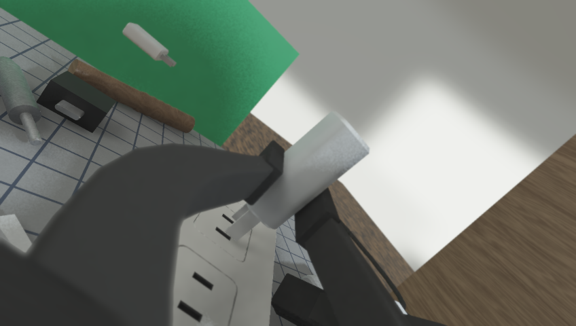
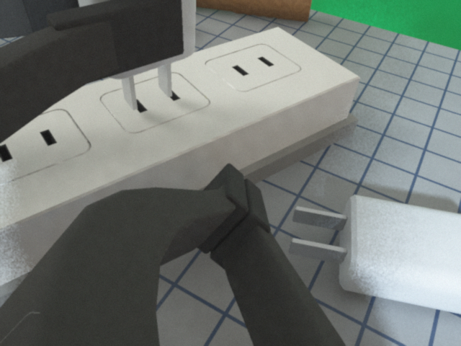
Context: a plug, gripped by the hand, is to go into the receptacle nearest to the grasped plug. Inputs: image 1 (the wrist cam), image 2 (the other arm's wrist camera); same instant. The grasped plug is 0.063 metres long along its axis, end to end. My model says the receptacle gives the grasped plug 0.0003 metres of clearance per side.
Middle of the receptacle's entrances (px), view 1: (226, 226)
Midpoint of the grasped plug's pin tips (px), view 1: (233, 228)
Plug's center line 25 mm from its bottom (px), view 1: (277, 191)
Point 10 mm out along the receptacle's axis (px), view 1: (241, 210)
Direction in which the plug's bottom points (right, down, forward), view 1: [-0.74, 0.64, 0.20]
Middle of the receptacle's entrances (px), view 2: (155, 100)
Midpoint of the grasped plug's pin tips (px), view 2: (148, 98)
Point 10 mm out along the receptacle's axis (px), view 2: (152, 74)
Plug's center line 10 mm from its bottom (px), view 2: (146, 73)
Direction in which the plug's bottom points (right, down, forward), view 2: [-0.09, 0.61, 0.79]
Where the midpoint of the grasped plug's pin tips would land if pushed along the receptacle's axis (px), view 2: (149, 106)
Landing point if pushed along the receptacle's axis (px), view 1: (228, 233)
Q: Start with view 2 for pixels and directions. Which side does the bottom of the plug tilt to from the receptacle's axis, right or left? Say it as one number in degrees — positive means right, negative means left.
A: -1
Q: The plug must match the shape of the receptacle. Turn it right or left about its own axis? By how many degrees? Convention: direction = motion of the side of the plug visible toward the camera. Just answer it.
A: 0°
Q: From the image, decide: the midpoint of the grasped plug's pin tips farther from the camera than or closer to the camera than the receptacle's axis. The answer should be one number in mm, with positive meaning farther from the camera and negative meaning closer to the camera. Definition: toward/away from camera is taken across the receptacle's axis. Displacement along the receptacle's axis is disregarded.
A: -3
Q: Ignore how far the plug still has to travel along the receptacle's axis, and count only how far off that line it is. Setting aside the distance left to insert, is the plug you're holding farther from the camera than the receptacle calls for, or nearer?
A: Nearer
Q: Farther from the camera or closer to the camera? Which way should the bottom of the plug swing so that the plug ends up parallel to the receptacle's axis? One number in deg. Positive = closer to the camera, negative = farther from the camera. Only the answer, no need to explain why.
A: 6
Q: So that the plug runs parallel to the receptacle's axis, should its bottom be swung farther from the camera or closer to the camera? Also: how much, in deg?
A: 6° closer
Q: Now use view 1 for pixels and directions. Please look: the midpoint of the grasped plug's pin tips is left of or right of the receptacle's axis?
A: Right
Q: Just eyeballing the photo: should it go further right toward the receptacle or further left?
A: It should go further left.
